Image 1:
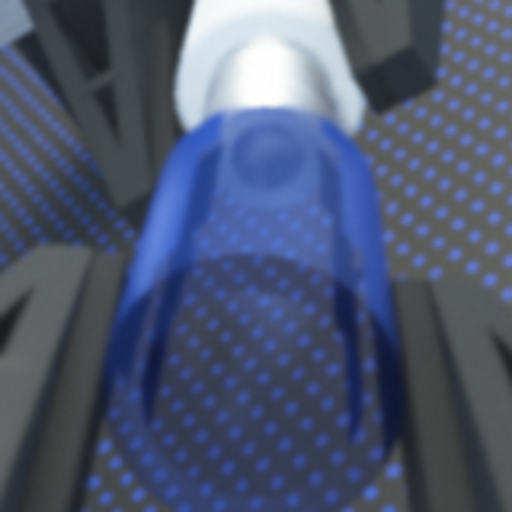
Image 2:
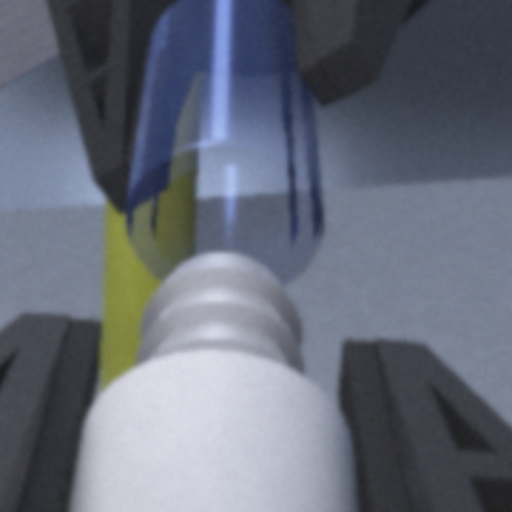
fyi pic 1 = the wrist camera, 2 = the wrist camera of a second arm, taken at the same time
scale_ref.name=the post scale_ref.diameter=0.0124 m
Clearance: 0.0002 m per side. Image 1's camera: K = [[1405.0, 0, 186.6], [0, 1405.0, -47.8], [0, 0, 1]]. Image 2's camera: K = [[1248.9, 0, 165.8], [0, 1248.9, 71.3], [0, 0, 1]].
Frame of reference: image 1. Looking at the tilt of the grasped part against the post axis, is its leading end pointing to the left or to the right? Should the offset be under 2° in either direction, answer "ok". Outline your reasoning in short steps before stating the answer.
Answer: Leading end at (267, 207)
20 mm back along its center line: (257, 320)
If it were straight, that would be at (261, 332)
The difference has a component of 4.7 px to the left
At about 15.68 px/mm, that's 4.7 / 15.68 = 0.3 mm
Its back end leans asin(0.3 / 20) = 1° that way, so its leading end points to the right
=> ok
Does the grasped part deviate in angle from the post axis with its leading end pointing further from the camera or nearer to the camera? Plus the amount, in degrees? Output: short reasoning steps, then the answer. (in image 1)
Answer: Leading end at (267, 207)
20 mm back along its center line: (257, 320)
If it were straight, that would be at (261, 332)
The difference has a component of 11.5 px nearer to the camera
At about 14.32 px/mm, that's 11.5 / 14.32 = 0.8 mm
Its back end leans asin(0.8 / 20) = 2° that way, so its leading end points further from the camera
=> further, 2°
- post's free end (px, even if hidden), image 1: (267, 156)
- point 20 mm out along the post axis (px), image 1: (262, 258)
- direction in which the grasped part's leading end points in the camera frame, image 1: [0.09, -0.18, 0.98]
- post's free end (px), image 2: (222, 302)
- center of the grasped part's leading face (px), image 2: (224, 225)
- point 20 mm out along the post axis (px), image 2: (228, 168)
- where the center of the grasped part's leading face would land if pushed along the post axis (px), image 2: (220, 303)
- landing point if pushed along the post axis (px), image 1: (269, 157)
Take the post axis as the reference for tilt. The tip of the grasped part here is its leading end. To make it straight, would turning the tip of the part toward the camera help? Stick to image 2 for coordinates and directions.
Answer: Yes
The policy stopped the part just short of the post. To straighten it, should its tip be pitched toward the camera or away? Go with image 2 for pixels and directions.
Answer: Its tip should be pitched toward the camera.
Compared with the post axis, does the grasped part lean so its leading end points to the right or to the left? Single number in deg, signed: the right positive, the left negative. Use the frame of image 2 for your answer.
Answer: +1
